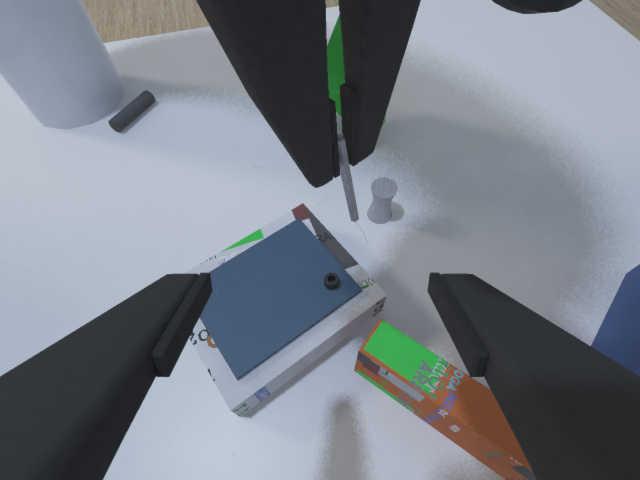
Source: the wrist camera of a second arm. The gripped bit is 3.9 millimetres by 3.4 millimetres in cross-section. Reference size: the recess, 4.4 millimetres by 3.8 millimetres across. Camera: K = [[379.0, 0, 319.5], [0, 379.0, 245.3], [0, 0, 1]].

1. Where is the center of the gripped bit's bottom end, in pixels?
(354, 218)

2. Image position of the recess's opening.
(331, 278)

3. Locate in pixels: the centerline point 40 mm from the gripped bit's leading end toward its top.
(342, 158)

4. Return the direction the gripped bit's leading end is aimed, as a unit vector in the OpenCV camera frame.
[0.18, 0.40, 0.90]

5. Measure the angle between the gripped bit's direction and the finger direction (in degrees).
13°

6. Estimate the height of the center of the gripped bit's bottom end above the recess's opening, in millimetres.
46.8 mm

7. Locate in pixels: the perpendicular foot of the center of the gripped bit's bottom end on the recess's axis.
(331, 226)

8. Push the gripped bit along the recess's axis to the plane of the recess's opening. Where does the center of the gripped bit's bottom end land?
(349, 271)

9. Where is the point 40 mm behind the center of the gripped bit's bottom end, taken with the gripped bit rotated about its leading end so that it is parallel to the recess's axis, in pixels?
(361, 144)

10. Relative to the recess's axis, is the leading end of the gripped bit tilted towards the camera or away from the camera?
Away

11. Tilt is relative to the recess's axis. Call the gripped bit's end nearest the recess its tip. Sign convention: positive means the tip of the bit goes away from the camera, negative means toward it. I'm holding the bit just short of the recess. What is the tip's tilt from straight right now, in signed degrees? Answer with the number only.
8

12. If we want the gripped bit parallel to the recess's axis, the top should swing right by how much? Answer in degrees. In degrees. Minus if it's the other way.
8

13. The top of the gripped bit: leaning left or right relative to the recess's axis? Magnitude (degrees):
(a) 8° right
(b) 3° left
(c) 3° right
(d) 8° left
d

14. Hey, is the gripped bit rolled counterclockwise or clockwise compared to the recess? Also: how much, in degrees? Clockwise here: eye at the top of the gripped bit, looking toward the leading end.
Hard to tell from this view: probably between 11° clockwise and 23° counterclockwise. I'd look again from closer, or from another side.

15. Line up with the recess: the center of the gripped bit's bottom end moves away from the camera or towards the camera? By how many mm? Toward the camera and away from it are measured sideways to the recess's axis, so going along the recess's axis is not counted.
Towards, 4.6 mm

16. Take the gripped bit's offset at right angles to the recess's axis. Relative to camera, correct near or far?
Near

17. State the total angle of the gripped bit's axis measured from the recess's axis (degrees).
12°
